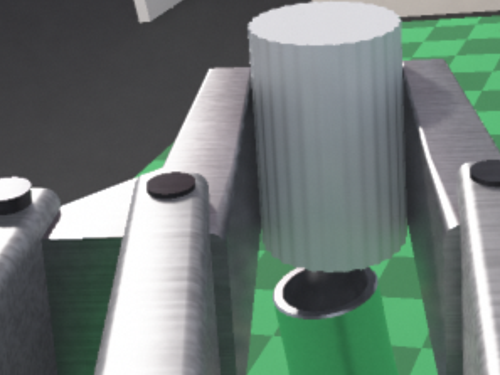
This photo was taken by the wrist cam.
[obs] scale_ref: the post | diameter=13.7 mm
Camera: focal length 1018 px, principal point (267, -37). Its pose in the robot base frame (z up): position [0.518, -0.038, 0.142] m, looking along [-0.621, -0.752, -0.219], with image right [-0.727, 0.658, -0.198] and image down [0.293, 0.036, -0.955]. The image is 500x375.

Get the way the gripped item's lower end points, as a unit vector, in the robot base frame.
[0.10, -0.10, -0.99]
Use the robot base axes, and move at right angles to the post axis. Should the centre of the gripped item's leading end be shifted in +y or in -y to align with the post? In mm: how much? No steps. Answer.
+y, 1.2 mm
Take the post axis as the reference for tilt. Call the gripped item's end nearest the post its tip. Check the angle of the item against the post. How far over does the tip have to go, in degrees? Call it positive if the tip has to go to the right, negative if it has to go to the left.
+8.0°
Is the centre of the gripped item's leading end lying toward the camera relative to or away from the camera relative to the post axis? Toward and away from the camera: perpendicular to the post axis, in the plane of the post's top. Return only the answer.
away
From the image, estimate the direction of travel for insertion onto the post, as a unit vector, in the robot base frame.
[0.00, 0.00, -1.00]
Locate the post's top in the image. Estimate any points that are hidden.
(324, 285)
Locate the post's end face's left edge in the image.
(272, 296)
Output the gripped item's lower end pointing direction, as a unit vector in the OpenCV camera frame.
[0.06, 0.97, 0.23]
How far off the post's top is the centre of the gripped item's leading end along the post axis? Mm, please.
4.8 mm
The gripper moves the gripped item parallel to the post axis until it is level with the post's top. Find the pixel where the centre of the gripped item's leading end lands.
(341, 267)
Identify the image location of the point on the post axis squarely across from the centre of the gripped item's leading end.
(317, 252)
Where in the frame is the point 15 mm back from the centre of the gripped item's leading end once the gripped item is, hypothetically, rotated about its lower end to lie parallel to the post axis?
(312, 128)
